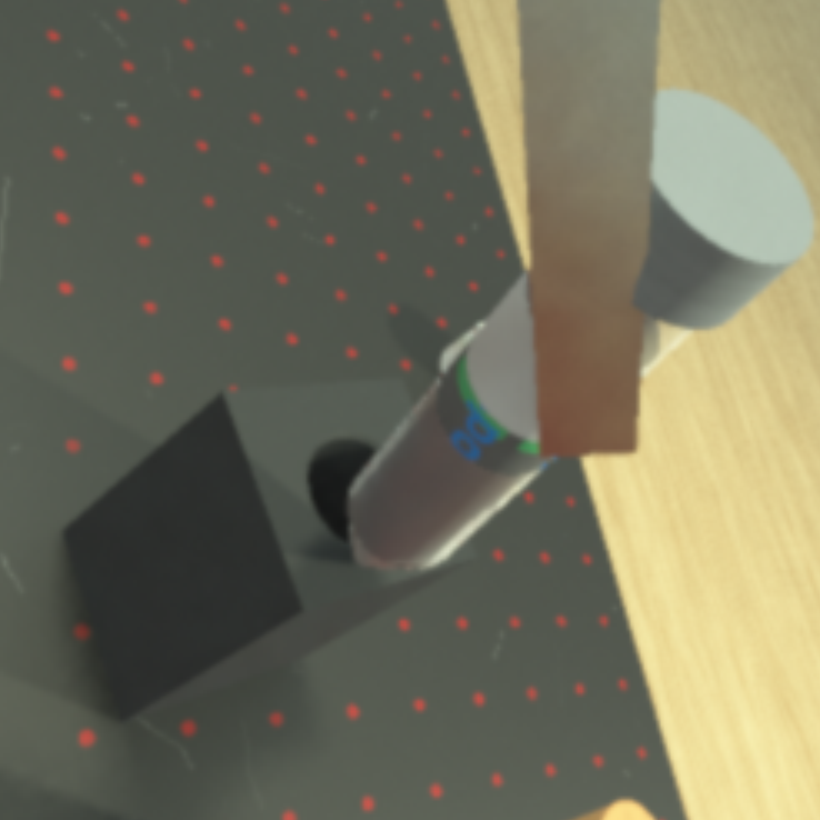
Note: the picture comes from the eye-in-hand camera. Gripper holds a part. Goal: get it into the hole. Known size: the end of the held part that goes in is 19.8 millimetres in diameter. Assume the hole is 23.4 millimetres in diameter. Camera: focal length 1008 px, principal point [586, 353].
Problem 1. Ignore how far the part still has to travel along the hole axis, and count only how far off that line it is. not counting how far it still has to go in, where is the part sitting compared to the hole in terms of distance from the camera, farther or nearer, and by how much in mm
nearer, 10 mm

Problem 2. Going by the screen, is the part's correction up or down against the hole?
The correction is up on the screen.

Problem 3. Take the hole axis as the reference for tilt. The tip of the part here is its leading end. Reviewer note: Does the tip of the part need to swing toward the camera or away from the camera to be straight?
The tip needs to swing 14° toward the camera.

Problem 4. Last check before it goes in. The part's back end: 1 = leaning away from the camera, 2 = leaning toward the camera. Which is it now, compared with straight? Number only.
2

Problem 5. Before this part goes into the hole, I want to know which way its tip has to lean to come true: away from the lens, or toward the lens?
Toward the lens

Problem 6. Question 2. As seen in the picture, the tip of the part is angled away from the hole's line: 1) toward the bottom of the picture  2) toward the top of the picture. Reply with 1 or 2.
1

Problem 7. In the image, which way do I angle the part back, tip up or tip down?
Tip up
